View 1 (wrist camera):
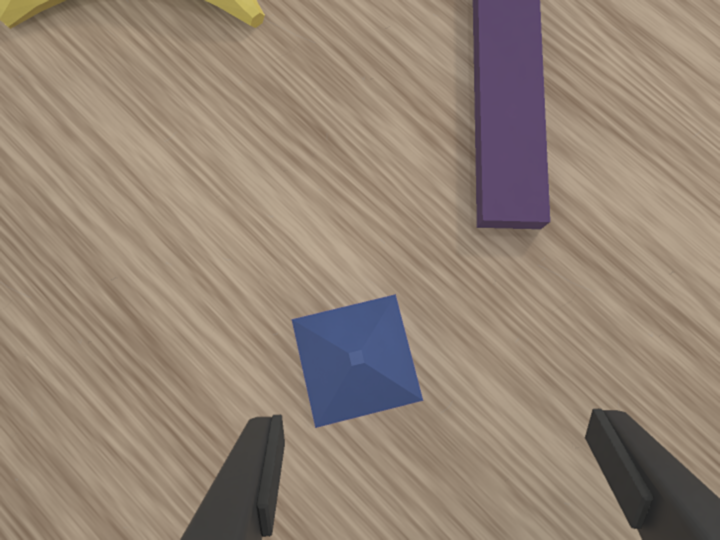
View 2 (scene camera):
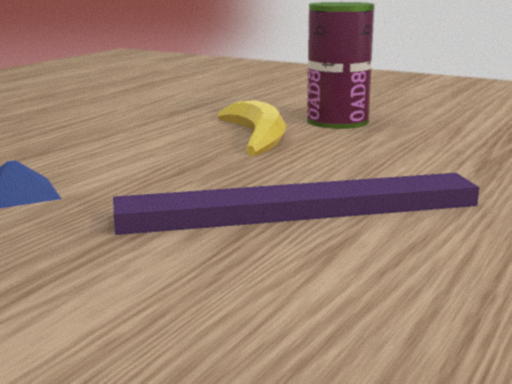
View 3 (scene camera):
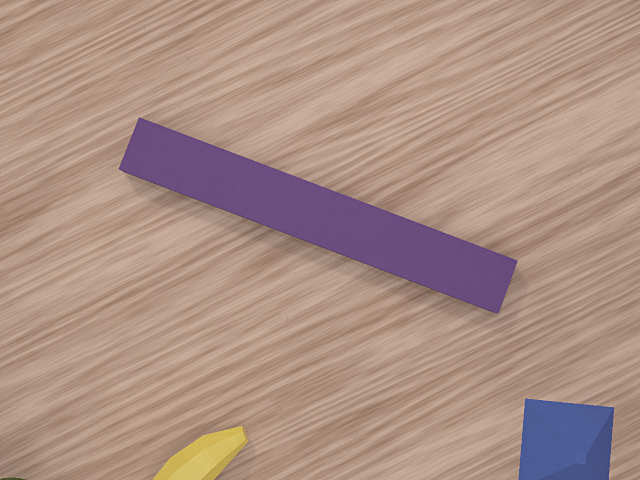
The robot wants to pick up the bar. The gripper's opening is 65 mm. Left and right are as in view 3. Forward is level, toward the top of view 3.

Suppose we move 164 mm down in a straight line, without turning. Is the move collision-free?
No
